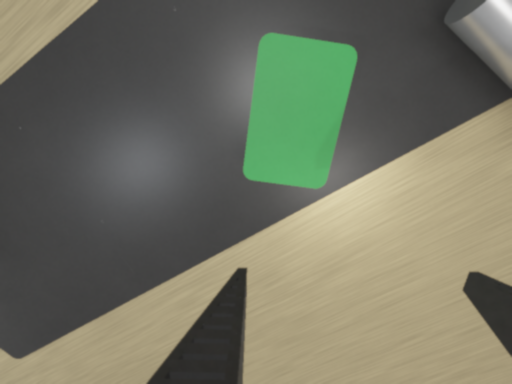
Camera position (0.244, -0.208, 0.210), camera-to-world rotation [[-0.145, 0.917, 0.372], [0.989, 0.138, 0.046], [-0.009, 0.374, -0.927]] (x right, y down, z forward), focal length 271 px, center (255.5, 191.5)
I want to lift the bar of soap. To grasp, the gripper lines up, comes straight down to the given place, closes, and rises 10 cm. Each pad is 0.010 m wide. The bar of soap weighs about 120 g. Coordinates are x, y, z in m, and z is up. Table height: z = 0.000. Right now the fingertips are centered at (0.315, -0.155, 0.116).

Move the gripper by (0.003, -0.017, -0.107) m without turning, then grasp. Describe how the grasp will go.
A finger catches its edge, and pushes it aside.

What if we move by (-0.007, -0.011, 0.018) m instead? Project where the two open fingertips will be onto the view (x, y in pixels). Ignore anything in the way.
(218, 291) and (481, 296)

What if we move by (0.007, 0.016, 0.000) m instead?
(280, 294) and (492, 297)

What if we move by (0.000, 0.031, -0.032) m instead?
(306, 245) and (478, 247)

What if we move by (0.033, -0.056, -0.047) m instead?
(153, 257) and (303, 260)
